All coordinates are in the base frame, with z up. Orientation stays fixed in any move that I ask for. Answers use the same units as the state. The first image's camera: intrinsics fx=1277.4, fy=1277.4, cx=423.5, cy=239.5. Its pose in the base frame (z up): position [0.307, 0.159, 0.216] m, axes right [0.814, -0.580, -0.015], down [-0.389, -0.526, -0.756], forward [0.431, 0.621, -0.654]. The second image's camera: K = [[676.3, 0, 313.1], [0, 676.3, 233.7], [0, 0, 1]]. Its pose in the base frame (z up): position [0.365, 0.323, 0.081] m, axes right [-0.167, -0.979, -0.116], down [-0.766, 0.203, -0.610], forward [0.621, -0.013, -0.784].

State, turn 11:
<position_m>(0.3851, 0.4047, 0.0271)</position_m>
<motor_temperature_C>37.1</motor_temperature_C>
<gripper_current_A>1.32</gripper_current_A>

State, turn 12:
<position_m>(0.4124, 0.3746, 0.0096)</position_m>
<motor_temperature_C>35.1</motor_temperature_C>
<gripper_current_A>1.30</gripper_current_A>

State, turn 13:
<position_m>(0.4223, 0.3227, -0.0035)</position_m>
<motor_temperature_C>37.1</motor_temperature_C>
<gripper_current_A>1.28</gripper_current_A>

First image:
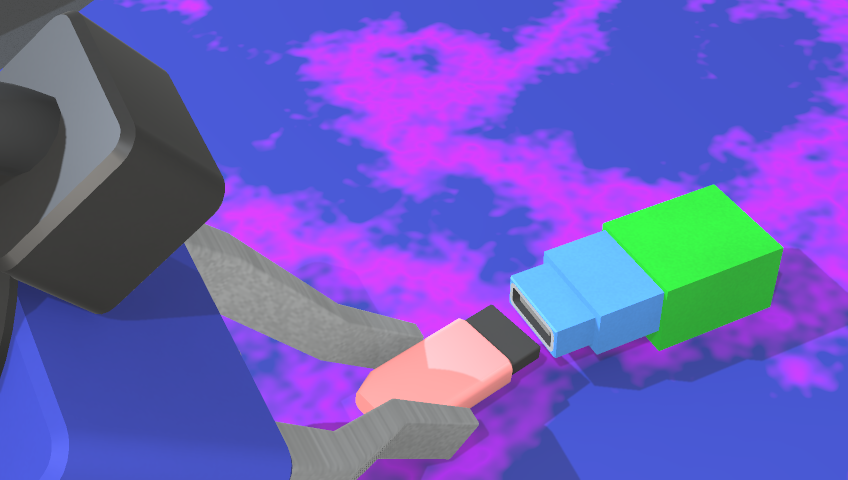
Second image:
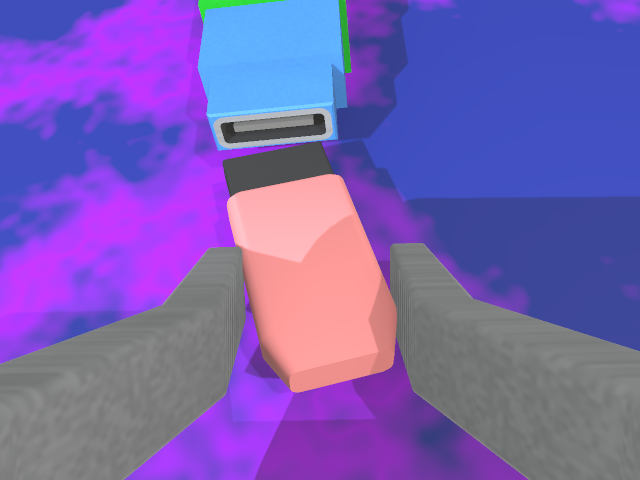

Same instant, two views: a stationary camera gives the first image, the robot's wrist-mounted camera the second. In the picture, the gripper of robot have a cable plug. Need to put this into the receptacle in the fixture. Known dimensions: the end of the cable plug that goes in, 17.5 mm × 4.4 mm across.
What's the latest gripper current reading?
1.28 A
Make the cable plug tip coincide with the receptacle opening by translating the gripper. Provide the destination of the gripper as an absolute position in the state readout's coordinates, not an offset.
(0.4263, 0.3215, -0.0003)
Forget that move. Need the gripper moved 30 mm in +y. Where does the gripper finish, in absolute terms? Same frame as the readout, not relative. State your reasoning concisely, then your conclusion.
Now at (0.4223, 0.3227, -0.0035)
Move by (0.0000, 0.0300, 0.0000)
x: 0.4223 + 0.0000 = 0.4223
y: 0.3227 + 0.0300 = 0.3527
z: -0.0035 + 0.0000 = -0.0035
Answer: (0.4223, 0.3527, -0.0035)
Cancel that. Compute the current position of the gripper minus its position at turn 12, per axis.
(0.0099, -0.0519, -0.0131)
